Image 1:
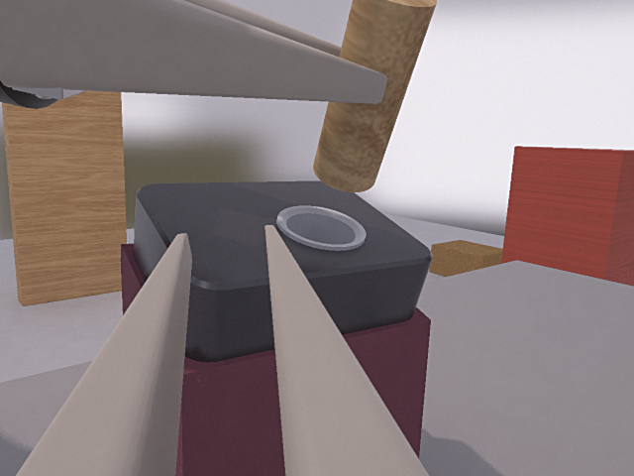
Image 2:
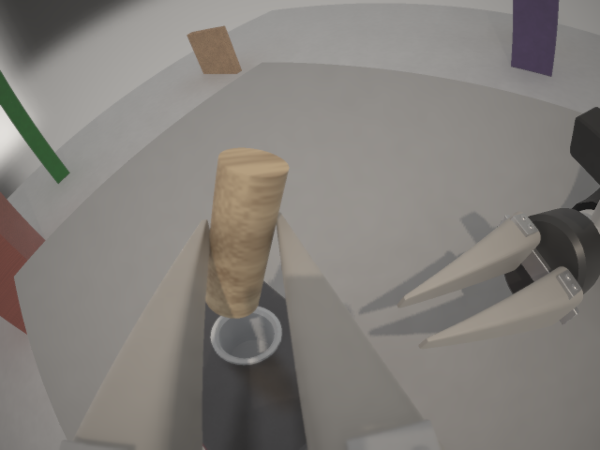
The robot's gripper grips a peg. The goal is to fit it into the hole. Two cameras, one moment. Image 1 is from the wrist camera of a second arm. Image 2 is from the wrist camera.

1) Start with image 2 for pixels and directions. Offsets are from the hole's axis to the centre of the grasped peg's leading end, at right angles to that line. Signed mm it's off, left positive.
2.5 mm
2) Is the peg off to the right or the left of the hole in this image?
The left
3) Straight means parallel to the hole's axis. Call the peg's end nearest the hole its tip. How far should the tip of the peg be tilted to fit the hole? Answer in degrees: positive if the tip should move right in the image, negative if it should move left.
+15°
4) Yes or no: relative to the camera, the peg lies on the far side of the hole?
Yes
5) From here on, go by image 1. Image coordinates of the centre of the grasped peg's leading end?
(344, 172)
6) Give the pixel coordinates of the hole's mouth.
(322, 224)
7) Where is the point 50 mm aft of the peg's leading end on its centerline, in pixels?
(376, 62)
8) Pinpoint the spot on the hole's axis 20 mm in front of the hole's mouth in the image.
(331, 183)
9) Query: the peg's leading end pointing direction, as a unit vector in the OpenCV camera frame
[-0.20, 0.73, 0.66]
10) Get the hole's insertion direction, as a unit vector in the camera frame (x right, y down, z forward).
[-0.20, 0.88, 0.44]
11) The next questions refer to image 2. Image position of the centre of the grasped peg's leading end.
(232, 297)
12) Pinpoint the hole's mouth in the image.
(245, 332)
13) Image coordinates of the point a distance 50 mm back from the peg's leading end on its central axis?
(244, 215)
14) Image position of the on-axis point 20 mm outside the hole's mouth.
(240, 310)
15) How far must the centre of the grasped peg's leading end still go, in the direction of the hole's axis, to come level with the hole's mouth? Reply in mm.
25.1 mm
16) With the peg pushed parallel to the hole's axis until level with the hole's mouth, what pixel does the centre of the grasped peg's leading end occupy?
(239, 326)
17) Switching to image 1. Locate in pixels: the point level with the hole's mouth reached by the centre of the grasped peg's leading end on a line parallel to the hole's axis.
(332, 224)
